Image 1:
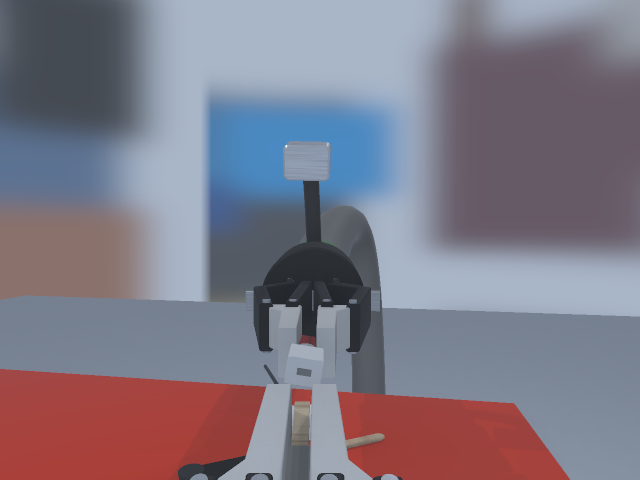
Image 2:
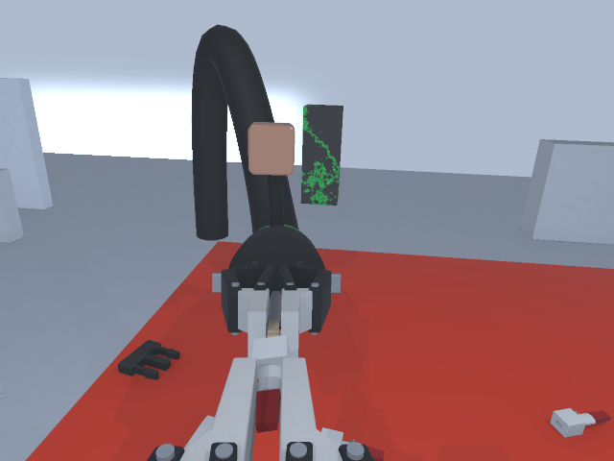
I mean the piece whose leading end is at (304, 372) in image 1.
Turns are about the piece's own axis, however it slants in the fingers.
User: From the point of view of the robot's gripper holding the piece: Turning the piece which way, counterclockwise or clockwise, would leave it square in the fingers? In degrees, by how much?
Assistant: clockwise, 9 degrees

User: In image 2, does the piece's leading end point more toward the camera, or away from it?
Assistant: away

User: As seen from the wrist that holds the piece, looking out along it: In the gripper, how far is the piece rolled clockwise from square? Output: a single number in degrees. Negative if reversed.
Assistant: -9

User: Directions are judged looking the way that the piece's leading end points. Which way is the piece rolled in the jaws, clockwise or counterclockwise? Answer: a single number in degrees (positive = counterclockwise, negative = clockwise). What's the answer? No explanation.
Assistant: 9
